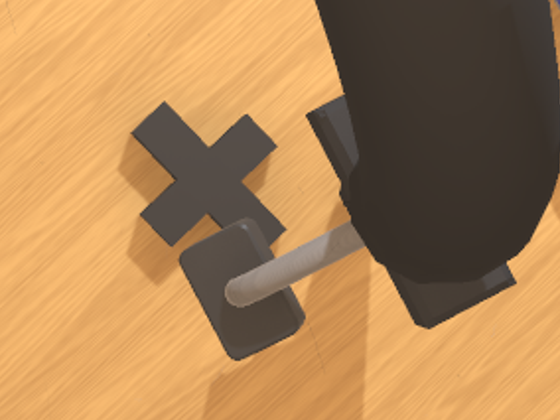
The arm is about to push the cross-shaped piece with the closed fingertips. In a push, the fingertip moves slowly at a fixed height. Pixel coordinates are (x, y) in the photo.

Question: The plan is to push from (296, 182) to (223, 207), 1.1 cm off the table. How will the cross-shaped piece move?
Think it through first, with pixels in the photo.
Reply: In the photo, it goes mostly left.
The center of mass is at (207, 180).
The push's line passes below the center of mass.
Pushing left, below the center of mass, turns it clockwise.
Answer: It slides, and turns clockwise by about 25° (seen from above).
